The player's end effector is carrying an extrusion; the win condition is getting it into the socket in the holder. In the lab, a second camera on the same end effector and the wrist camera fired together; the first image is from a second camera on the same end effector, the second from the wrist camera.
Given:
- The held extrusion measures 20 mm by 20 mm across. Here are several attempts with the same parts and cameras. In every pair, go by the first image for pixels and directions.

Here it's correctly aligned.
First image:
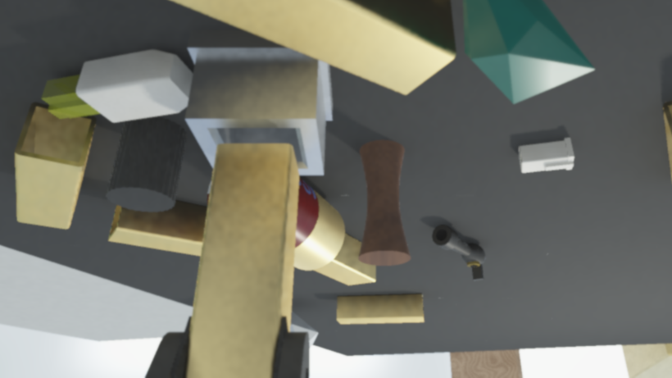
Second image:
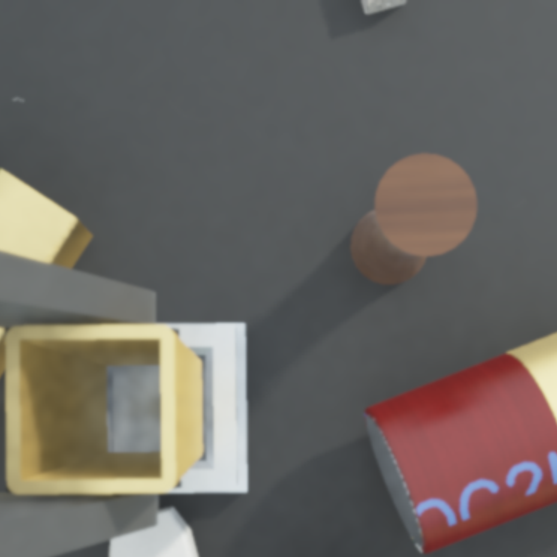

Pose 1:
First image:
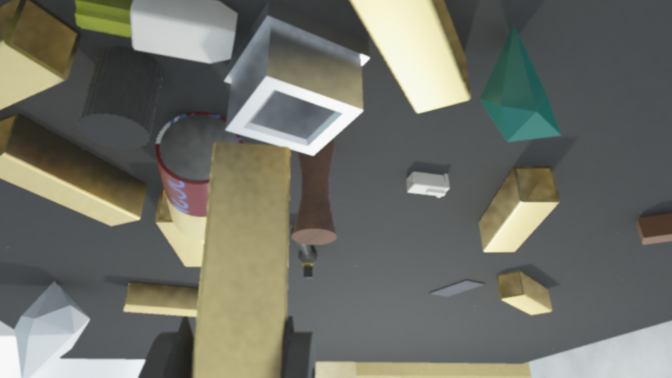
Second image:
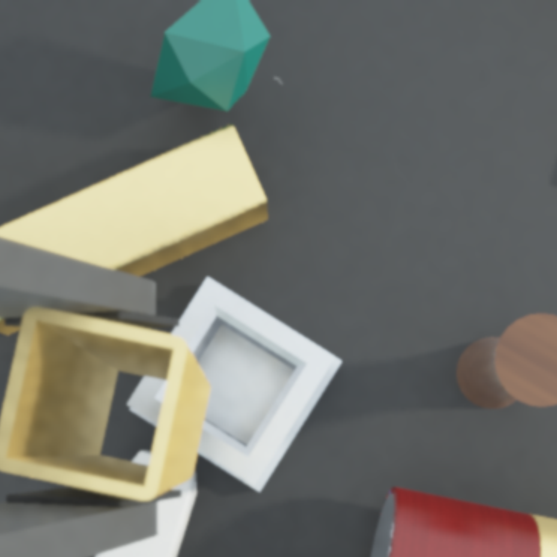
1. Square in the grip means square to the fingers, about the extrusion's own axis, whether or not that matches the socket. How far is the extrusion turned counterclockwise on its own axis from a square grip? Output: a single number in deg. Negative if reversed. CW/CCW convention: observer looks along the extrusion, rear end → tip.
-12.5
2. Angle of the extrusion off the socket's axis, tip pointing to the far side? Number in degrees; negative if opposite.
-1.7
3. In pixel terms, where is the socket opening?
[292, 120]
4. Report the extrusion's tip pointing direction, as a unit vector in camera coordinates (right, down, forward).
[-0.05, -0.88, 0.46]

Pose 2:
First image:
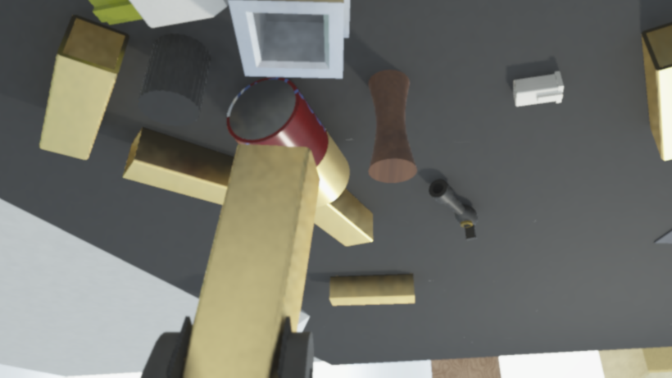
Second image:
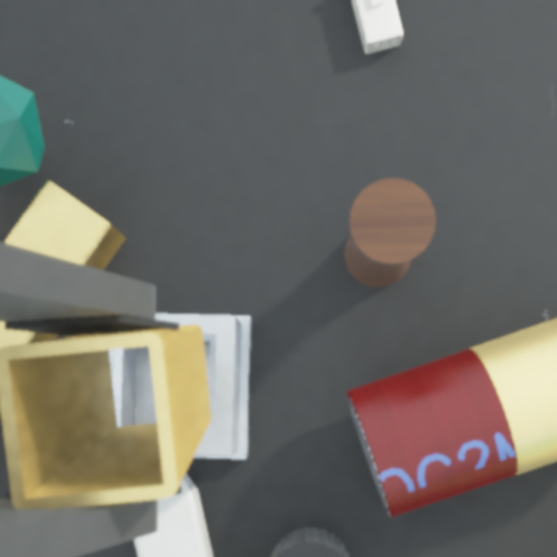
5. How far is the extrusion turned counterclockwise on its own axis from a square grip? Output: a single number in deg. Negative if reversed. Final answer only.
4.9
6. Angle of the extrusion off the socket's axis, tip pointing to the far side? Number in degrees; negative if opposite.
-3.6
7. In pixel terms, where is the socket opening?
[290, 42]
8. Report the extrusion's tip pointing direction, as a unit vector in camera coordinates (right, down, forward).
[0.10, -0.87, 0.48]

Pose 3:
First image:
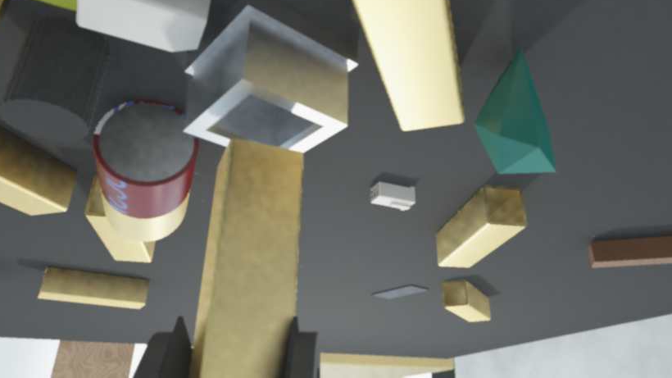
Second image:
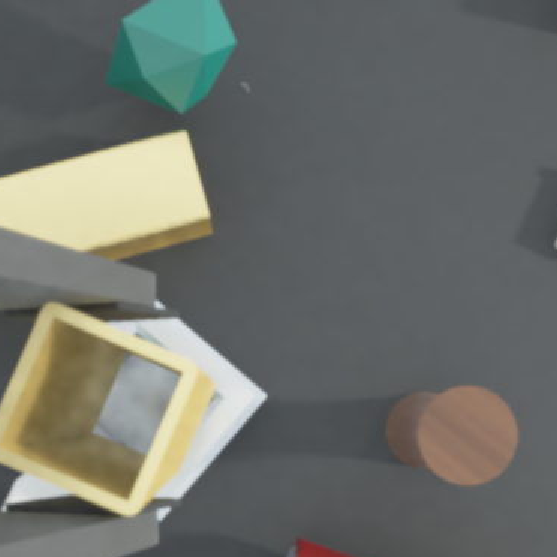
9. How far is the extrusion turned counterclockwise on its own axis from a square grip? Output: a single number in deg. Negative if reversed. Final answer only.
-23.7
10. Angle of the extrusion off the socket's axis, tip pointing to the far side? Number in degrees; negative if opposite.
-0.1
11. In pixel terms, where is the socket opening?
[264, 128]
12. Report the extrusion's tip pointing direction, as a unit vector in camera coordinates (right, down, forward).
[0.00, -0.89, 0.46]
